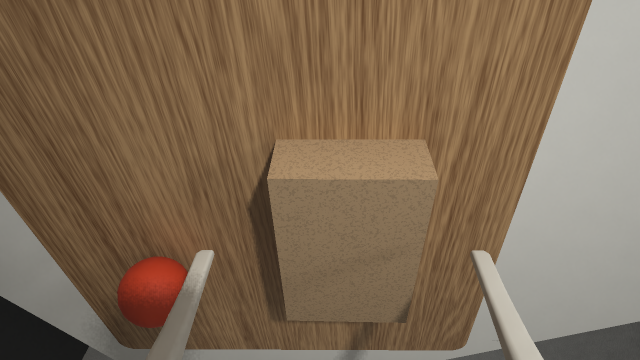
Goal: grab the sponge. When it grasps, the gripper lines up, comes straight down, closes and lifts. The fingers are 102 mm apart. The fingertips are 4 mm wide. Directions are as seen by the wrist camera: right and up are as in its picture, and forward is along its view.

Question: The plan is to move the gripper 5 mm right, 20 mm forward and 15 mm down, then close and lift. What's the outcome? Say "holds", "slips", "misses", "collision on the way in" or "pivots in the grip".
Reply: misses

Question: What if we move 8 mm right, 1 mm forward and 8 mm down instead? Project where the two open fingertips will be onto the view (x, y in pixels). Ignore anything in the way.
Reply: (233, 271) and (489, 272)

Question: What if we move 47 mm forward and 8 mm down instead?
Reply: (238, 250) and (433, 250)
